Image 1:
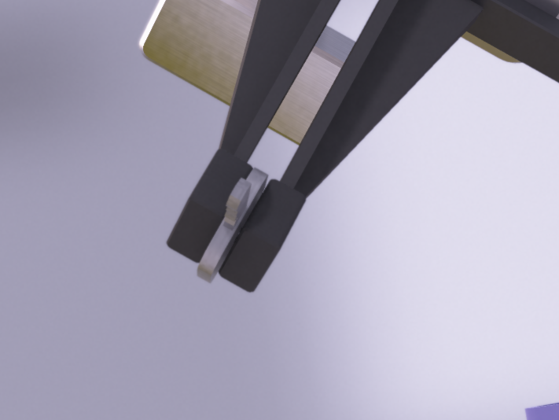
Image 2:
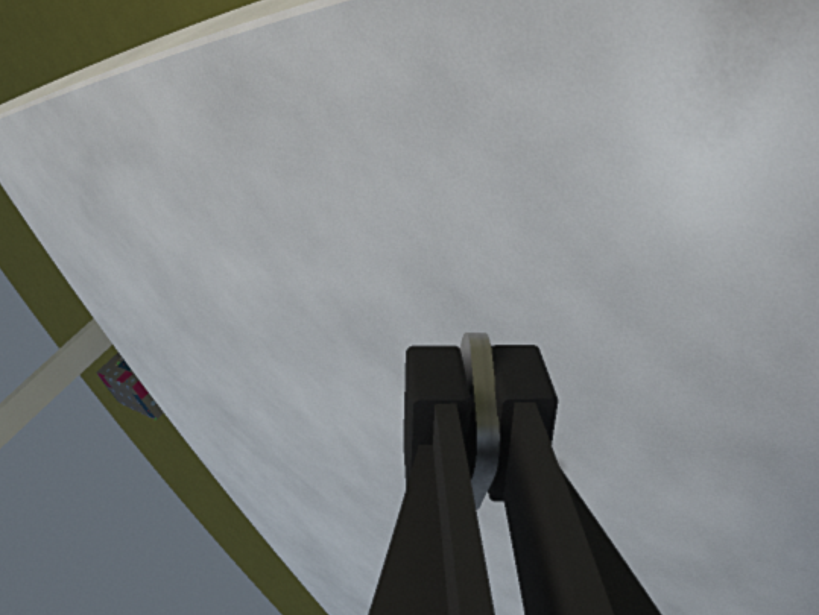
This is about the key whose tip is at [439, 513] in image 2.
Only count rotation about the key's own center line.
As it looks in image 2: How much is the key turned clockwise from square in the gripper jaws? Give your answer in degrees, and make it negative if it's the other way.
0
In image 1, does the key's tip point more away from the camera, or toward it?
Toward
